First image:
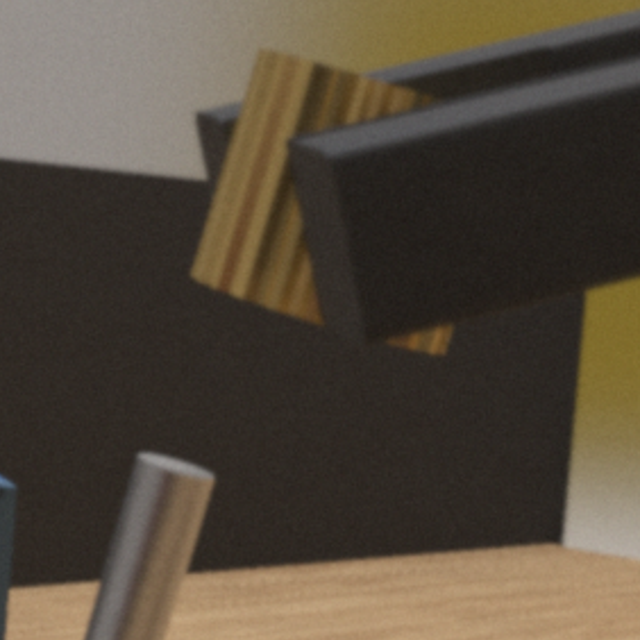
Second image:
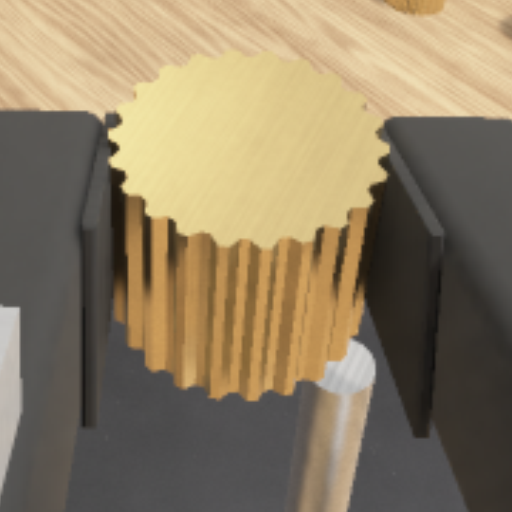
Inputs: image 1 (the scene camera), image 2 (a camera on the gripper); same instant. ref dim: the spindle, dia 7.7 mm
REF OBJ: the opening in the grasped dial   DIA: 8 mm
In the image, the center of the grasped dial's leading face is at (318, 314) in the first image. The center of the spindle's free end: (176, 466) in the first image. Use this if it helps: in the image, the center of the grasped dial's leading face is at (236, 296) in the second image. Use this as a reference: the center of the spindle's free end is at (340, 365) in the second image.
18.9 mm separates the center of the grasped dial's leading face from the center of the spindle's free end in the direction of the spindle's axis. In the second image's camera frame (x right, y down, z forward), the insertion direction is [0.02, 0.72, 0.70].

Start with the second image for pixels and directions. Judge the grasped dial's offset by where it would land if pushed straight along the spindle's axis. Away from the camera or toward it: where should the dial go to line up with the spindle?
Away from it
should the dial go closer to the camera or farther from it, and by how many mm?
farther from the camera, 7 mm
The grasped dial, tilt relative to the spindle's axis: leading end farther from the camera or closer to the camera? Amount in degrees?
0°
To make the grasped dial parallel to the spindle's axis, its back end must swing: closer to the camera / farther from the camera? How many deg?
0°
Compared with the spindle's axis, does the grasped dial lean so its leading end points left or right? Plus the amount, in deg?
0°
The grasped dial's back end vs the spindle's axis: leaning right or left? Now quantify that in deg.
0°
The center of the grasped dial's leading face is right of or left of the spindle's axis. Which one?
Left
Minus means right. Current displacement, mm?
12 mm
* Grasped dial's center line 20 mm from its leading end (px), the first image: (382, 103)
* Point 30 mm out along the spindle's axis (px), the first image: (265, 168)
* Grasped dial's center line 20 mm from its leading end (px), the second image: (246, 153)
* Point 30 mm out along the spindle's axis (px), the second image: (372, 179)
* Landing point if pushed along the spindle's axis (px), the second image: (228, 404)
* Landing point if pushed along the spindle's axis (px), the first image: (258, 507)
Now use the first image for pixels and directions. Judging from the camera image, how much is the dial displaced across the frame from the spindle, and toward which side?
9 mm toward the right
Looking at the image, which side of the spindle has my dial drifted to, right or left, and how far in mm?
Right, 9 mm
